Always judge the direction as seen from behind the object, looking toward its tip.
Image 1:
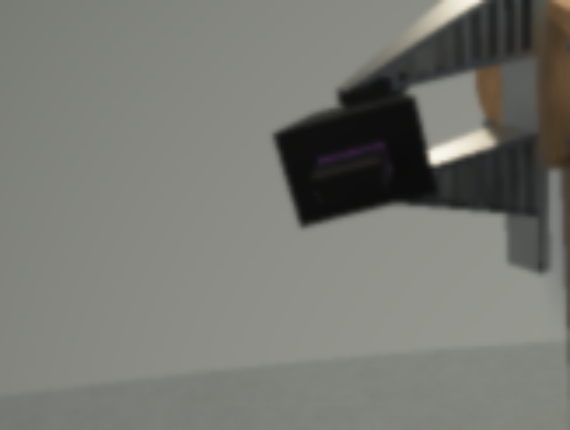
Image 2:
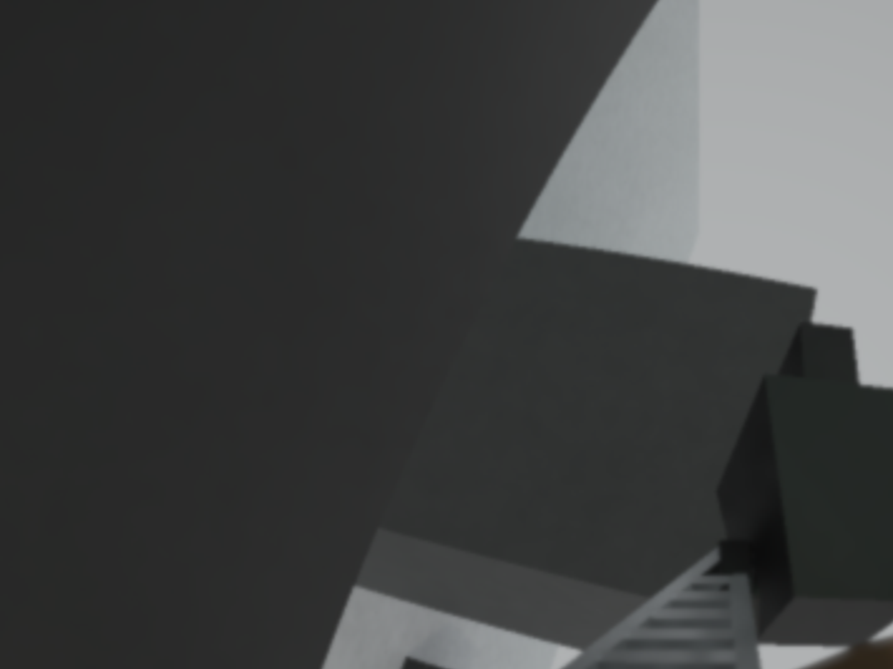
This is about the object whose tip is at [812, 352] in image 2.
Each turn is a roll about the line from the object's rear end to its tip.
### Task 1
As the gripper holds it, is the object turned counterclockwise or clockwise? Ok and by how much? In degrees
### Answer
Clockwise, 9°
